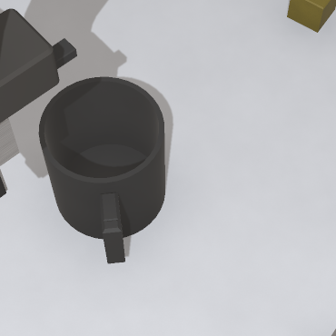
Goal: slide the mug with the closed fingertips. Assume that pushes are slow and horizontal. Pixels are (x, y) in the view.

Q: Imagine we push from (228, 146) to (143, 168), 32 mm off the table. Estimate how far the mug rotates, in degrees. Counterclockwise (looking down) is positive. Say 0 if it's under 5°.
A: 0

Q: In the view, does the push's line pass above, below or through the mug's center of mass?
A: Through it

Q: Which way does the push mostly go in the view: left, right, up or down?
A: left
